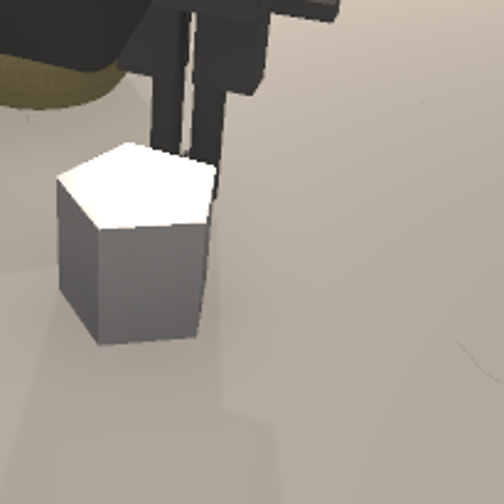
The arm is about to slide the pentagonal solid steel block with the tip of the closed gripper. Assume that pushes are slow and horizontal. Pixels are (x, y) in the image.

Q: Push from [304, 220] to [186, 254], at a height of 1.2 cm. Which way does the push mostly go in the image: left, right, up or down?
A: left

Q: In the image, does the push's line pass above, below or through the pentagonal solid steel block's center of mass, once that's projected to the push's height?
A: Through it

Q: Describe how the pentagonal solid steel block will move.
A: It slides along with almost no turn.
